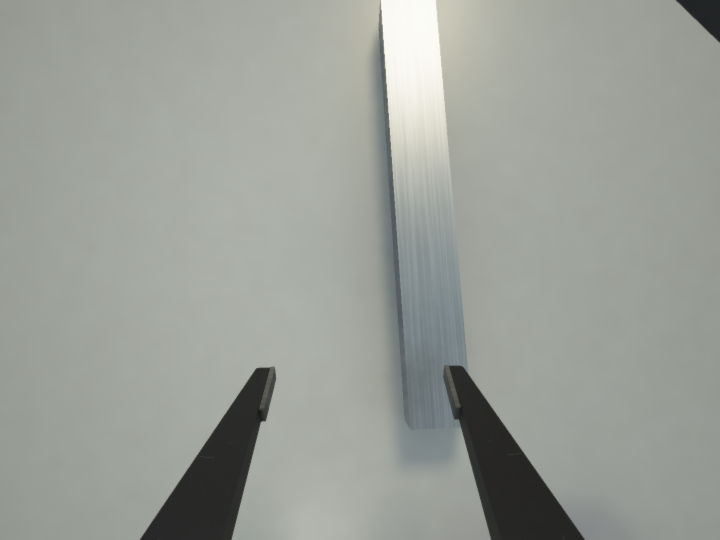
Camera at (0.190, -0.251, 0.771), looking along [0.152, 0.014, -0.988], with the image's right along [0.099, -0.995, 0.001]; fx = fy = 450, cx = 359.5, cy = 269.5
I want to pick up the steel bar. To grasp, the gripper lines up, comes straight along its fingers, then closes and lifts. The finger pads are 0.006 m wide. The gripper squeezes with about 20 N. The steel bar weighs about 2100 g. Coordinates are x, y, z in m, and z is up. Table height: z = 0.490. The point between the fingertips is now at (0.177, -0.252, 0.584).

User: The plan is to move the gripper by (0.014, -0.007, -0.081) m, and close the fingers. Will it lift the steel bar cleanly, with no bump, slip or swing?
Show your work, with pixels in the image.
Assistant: Open fingertips: (316, 338) and (432, 337)
Their height above the table: 0.012 m
Way in: a finger hits the steel bar at (441, 367).
Answer: No.
